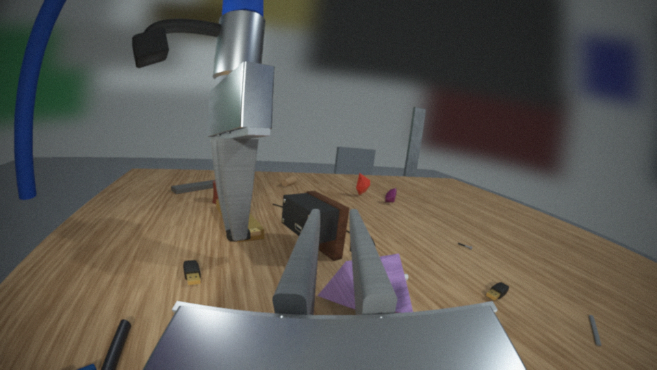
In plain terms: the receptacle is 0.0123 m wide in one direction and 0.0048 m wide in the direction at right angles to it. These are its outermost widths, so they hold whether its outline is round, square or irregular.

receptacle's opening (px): (298, 228)
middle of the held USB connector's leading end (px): (258, 231)
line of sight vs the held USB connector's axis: 69°
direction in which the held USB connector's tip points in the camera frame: [0.79, -0.06, 0.61]
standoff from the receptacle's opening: 44.7 mm
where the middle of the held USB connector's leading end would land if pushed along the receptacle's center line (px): (295, 225)
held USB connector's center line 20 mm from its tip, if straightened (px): (240, 233)
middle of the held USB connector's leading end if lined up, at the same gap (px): (260, 234)
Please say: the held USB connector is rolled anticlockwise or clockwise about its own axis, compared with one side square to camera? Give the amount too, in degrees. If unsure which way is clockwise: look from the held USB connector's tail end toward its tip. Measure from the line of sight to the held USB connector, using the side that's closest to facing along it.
Hard to tell from this view: probably between 33° clockwise and 7° anticlockwise. A closer look or another angle would help.
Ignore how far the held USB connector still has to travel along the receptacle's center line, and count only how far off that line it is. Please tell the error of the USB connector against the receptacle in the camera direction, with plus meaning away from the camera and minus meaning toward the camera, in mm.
+4.3 mm
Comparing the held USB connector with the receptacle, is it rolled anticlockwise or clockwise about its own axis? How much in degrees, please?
Can't tell exactly from this view: probably between 0° and 41° anticlockwise. A closer look or another angle would help.
